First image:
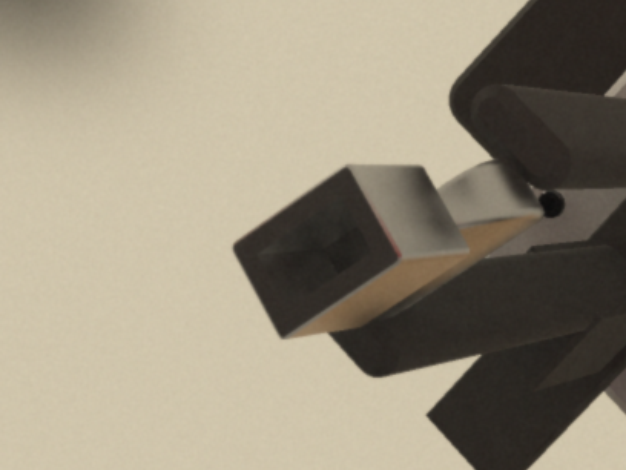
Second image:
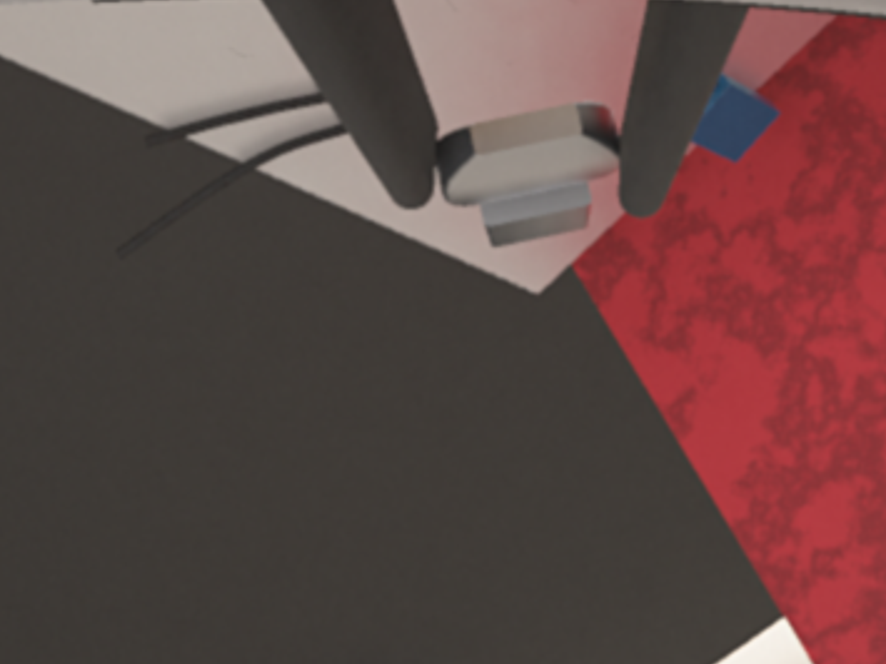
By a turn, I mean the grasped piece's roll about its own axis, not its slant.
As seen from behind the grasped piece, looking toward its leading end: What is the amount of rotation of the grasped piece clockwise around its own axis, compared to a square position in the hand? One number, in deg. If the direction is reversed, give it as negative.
-14

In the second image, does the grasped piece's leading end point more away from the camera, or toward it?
away

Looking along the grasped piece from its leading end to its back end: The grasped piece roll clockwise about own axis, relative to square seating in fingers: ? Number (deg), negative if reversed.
14
